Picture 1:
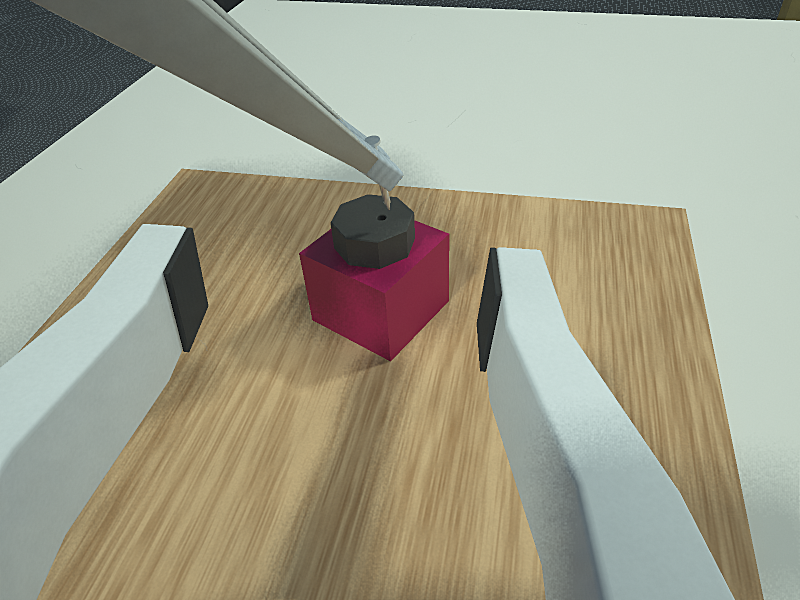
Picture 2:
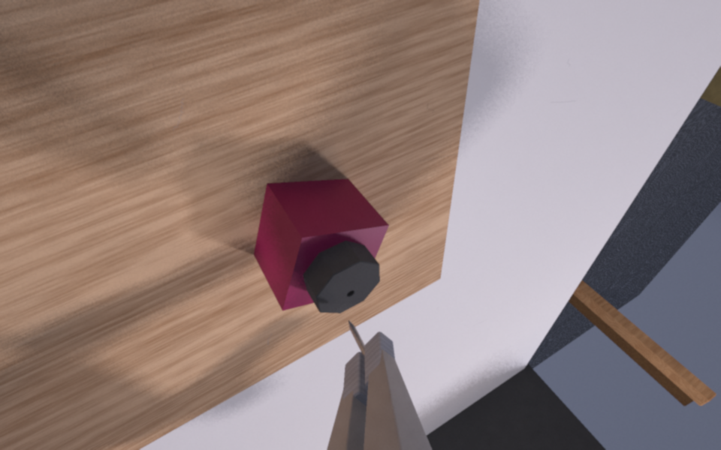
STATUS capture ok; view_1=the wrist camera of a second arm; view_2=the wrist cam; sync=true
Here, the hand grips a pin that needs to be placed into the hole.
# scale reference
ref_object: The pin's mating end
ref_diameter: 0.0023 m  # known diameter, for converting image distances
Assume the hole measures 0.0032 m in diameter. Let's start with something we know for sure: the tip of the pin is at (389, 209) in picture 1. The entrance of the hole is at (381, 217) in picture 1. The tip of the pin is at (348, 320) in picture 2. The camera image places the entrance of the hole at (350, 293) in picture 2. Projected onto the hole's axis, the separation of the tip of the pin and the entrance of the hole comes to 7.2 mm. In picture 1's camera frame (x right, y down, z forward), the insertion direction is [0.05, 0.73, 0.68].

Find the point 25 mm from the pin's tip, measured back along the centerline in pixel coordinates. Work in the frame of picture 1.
(372, 144)
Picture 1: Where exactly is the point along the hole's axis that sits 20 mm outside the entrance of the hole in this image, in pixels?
(377, 166)
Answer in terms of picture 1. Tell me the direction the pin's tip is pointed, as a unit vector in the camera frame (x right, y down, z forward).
[0.18, 0.67, 0.72]
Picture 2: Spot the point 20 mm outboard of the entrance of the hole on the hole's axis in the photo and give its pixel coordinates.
(378, 334)
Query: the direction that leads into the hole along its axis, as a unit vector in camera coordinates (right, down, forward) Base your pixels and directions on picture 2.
[-0.50, -0.62, 0.60]
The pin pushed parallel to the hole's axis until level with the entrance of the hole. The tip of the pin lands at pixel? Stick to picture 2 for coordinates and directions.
(339, 306)
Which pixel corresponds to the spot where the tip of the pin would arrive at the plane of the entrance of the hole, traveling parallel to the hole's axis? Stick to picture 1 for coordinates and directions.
(390, 227)
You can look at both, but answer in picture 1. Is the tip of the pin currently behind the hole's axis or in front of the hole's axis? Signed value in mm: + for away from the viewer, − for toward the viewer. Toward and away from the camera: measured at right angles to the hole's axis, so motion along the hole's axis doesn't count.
-6.4
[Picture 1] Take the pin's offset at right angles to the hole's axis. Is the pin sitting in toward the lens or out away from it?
in
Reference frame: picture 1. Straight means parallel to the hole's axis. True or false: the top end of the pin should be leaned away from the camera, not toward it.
True
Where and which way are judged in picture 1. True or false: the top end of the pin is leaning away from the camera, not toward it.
False
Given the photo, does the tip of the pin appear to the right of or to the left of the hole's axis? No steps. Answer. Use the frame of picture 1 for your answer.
Right
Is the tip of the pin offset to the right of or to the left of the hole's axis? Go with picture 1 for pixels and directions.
Right
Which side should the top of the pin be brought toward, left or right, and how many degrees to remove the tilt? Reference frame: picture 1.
Right, 8.0°
